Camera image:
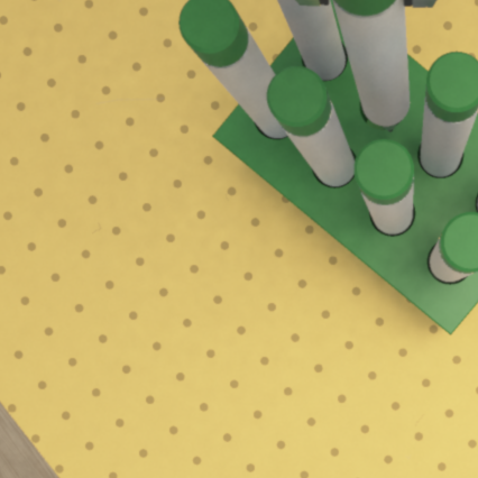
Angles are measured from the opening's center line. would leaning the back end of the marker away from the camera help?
no
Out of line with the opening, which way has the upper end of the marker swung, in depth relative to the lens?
Away from the lens
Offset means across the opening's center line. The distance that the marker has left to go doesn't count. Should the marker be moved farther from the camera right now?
Yes
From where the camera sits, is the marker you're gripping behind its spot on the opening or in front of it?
In front
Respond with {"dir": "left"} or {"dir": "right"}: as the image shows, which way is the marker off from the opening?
{"dir": "right"}
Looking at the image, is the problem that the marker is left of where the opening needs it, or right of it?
It's right of it.
